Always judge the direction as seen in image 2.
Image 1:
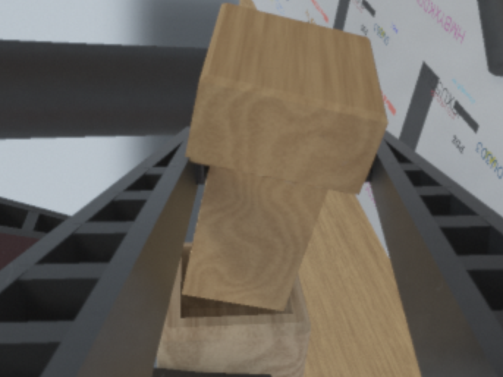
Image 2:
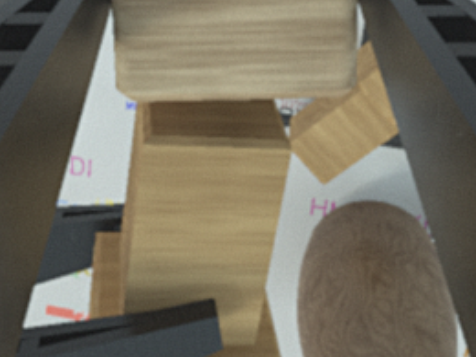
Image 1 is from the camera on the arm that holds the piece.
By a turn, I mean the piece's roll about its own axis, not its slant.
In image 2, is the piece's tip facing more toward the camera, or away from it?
toward
